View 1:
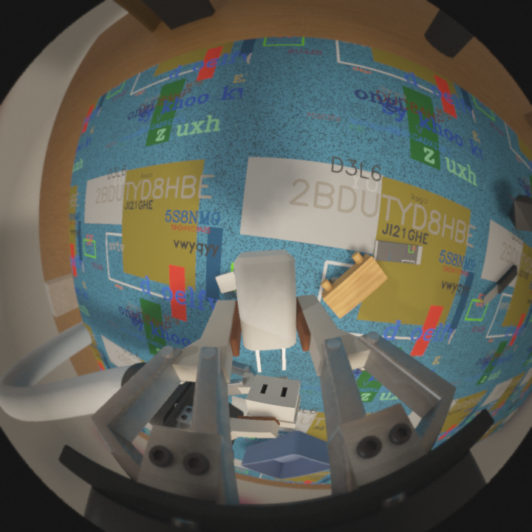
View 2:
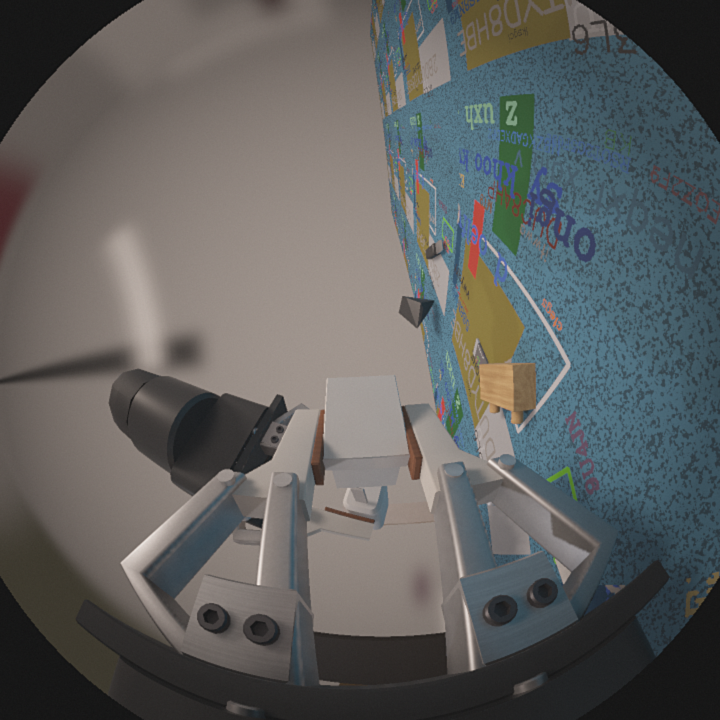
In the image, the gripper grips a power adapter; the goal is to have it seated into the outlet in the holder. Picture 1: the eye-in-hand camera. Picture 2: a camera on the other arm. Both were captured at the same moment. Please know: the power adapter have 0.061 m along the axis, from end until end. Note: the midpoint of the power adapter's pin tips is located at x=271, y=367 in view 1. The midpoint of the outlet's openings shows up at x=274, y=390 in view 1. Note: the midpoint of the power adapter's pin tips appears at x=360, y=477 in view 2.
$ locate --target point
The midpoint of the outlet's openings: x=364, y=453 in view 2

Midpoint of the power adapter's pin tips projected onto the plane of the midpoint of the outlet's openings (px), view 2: x=359, y=453
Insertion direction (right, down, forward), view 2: [-0.02, -0.75, -0.66]
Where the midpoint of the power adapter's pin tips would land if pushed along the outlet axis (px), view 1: x=273, y=392
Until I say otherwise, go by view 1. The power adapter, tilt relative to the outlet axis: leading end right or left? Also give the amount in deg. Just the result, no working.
Right, 1°
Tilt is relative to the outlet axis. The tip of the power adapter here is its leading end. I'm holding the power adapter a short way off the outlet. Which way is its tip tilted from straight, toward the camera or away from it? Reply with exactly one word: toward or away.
toward
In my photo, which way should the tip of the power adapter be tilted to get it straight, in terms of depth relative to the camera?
Away from the camera
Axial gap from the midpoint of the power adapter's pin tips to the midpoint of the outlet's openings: 24.6 mm
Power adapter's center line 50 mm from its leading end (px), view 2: x=369, y=508
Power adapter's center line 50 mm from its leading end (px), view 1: x=265, y=278
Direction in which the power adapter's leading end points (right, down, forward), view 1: [0.07, 0.98, 0.21]
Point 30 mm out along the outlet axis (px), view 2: x=364, y=480
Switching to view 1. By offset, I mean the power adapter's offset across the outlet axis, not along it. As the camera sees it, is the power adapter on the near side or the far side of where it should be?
the near side
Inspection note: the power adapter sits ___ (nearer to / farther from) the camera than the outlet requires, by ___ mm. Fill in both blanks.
Nearer to, 1.7 mm
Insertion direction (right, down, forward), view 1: [0.05, 0.95, 0.31]
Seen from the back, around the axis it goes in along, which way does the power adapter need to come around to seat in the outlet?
Clockwise
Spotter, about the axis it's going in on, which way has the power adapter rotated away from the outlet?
Counterclockwise
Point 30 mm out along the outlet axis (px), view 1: x=272, y=358
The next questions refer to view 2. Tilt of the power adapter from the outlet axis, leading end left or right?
Left
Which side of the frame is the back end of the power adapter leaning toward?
Right
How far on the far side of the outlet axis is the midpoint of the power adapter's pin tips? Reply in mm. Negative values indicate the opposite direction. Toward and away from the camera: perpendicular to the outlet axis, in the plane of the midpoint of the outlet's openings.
-0.2
